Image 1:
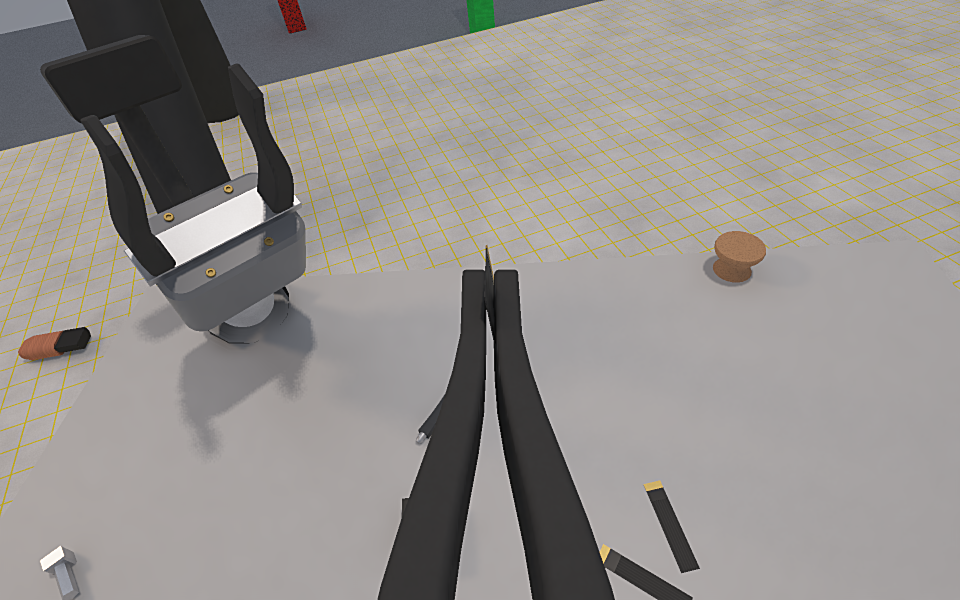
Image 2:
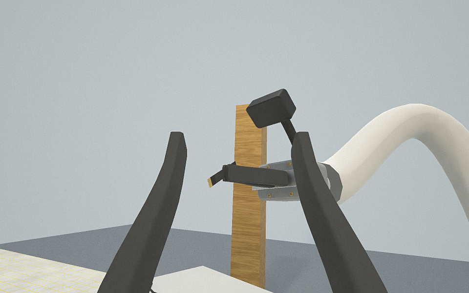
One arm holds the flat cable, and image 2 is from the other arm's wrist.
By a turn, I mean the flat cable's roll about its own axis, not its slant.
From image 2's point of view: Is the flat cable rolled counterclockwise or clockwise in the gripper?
clockwise
